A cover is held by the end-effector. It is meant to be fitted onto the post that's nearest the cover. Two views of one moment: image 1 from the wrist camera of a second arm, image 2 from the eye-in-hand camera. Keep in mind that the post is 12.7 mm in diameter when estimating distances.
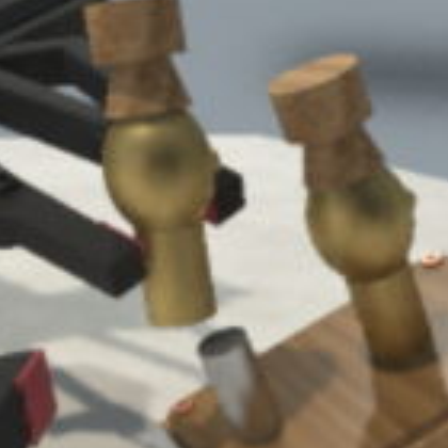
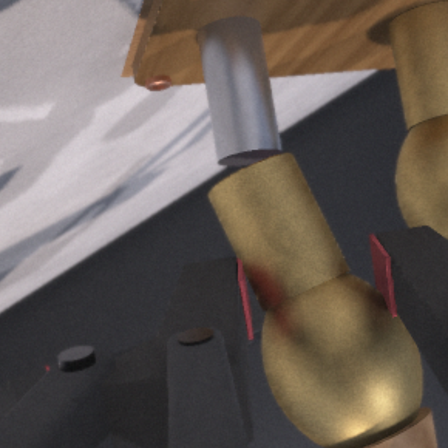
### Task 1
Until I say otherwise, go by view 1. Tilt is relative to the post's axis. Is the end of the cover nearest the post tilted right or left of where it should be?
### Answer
left

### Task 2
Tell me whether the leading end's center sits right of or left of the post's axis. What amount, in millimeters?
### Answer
left, 6.0 mm

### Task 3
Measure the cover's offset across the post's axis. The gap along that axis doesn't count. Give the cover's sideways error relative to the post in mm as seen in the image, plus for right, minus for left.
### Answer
-6.0 mm

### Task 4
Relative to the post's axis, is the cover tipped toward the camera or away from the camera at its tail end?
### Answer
away

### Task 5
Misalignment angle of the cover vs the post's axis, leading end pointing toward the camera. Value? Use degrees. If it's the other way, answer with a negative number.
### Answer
+9

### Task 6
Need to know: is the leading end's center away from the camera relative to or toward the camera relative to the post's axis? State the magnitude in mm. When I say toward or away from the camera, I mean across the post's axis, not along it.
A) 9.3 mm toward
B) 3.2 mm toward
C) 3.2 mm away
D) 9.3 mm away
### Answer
D

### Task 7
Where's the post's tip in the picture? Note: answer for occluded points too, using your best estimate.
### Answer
(221, 341)

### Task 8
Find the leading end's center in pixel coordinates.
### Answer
(183, 317)

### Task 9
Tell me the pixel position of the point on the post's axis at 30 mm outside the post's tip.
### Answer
(174, 231)

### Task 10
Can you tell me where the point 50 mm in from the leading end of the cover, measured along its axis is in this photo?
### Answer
(149, 109)

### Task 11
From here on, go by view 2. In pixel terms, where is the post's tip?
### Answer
(249, 157)

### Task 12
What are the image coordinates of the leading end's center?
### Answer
(249, 174)

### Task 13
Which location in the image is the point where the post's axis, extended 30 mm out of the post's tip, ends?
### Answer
(275, 311)

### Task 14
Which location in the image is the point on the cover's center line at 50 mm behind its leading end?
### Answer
(376, 435)

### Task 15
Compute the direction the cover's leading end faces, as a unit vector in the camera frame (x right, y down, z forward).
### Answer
[-0.42, -0.89, 0.15]

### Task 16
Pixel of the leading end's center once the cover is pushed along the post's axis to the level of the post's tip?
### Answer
(245, 145)

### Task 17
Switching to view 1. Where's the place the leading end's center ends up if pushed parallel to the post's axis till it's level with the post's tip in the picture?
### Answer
(191, 335)

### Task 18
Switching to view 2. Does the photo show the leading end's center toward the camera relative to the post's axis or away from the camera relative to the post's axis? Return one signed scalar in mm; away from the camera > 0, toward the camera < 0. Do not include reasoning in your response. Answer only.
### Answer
-11.0

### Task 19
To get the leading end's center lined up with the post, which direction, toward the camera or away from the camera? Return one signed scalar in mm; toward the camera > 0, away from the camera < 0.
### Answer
-11.0
